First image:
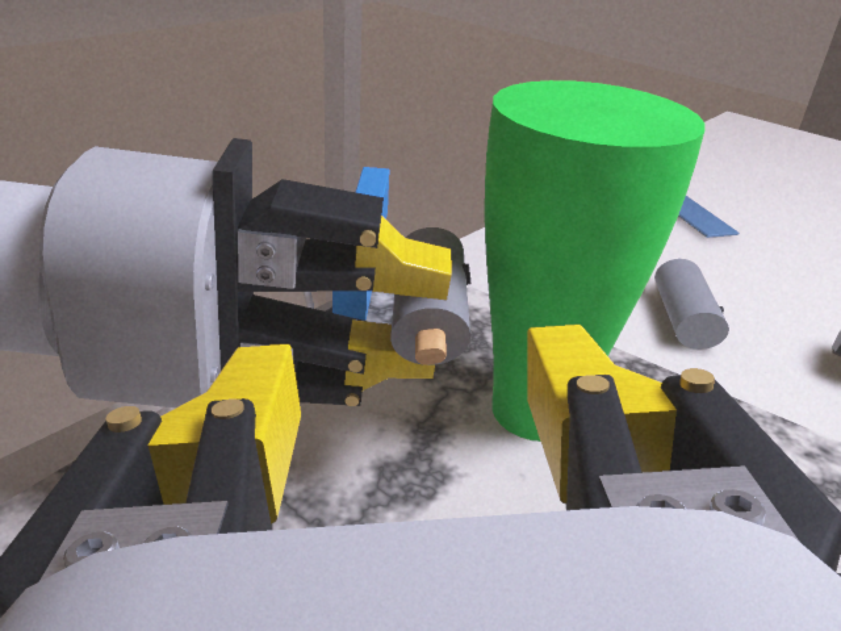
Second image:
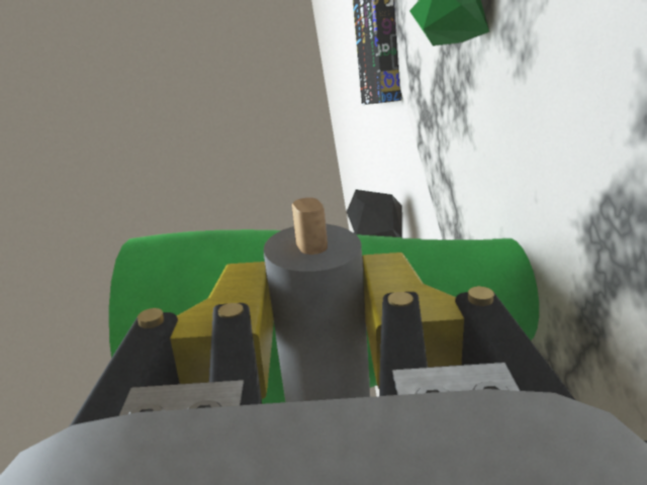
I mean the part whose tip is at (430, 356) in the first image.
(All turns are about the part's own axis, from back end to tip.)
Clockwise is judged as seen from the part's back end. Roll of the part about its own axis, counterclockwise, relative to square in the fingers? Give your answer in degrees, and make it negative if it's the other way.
-16
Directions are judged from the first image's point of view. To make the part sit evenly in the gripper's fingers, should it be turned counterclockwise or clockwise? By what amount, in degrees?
Clockwise, 16 degrees
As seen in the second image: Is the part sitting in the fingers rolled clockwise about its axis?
No
